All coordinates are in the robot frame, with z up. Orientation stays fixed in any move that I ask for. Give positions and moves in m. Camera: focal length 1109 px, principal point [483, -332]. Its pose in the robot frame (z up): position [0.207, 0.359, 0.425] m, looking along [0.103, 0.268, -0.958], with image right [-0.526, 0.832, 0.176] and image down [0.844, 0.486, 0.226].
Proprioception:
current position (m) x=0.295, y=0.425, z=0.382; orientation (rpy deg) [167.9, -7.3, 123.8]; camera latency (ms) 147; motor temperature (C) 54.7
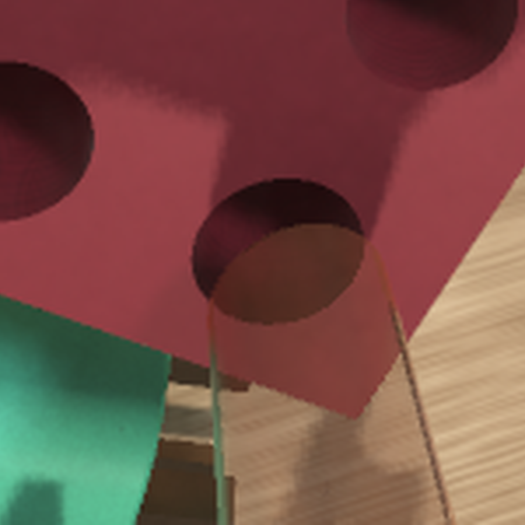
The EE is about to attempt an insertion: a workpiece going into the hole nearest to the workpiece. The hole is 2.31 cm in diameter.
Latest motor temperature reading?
54.7 C
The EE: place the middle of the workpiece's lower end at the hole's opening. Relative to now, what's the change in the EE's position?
x=0.004, y=-0.001, z=-0.012
